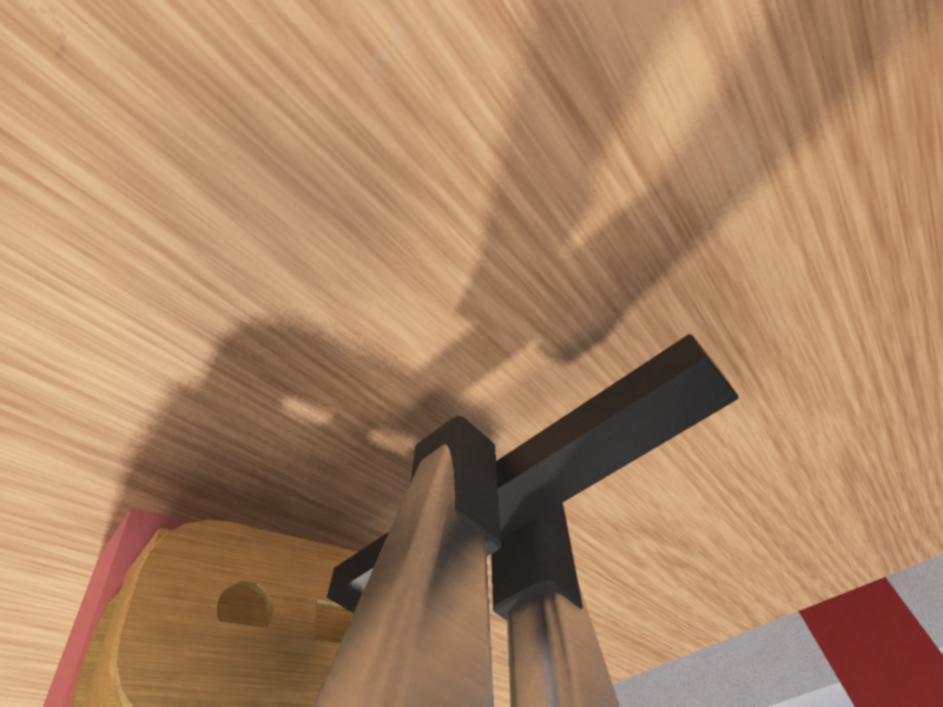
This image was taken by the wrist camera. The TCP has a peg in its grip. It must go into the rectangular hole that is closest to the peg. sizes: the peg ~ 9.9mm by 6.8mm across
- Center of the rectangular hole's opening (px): (339, 622)
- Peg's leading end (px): (347, 594)
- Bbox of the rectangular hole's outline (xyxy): [315, 600, 361, 644]
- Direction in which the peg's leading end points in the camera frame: [-0.74, 0.57, 0.35]
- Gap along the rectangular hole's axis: 9.5 mm
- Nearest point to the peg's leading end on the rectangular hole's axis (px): (363, 603)
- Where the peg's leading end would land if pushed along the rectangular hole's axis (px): (324, 614)

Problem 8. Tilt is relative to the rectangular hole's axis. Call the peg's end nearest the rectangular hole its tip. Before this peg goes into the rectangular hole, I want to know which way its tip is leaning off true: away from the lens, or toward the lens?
Toward the lens

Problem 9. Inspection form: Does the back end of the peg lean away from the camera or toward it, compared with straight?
The back end leans 7° away from the camera.

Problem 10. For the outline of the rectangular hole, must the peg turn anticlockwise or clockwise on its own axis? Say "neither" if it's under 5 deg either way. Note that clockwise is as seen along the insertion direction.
Anticlockwise

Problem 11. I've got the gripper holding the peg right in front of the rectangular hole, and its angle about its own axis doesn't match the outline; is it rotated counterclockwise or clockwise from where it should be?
It's rotated 14° clockwise from where it should be.

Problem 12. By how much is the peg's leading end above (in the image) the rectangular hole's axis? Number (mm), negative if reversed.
3.4

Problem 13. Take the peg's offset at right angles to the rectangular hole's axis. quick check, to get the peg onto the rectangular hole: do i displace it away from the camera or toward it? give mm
away from the camera, 1.9 mm

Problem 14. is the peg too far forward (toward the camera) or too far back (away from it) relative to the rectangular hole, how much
too far forward, 1.9 mm
